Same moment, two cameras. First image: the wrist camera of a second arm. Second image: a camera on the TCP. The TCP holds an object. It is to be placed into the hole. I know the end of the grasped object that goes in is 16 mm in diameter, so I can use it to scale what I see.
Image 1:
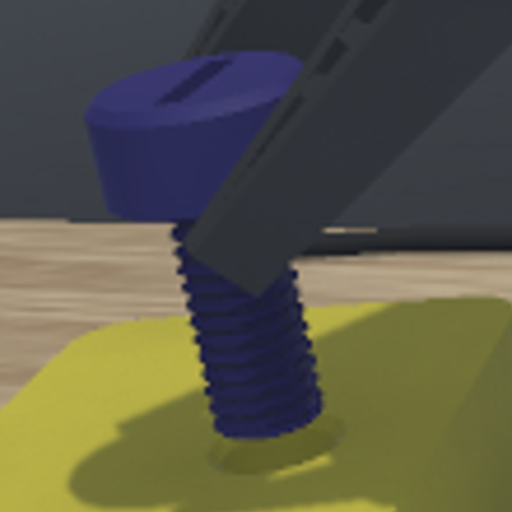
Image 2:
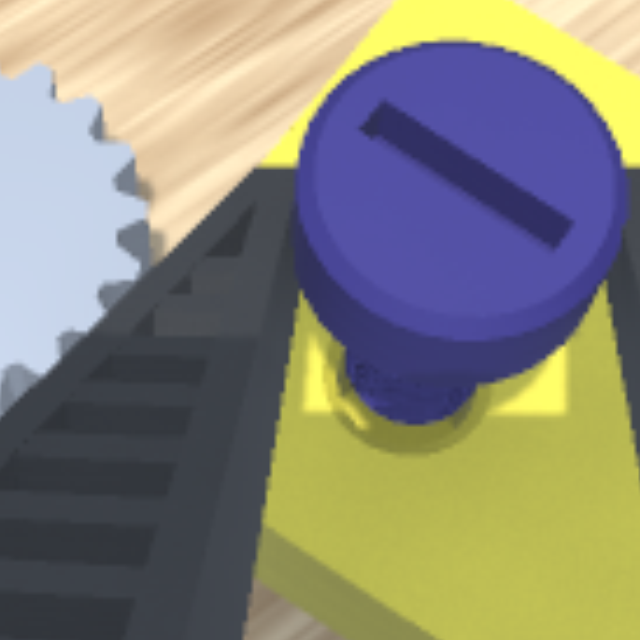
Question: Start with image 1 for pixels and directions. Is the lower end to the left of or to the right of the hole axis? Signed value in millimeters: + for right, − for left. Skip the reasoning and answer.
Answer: 0
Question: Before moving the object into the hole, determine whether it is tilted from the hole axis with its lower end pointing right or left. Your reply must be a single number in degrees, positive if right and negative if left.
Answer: 0.0
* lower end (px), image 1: (270, 418)
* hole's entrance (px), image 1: (276, 442)
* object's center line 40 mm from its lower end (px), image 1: (210, 146)
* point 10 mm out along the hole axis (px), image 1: (262, 377)
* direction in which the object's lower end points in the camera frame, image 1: [0.15, 0.92, 0.35]
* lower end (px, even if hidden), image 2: (412, 363)
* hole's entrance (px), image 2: (408, 375)
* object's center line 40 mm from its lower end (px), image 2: (454, 218)
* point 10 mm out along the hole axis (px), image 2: (417, 345)
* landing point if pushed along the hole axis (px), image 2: (409, 374)
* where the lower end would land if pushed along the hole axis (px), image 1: (275, 442)
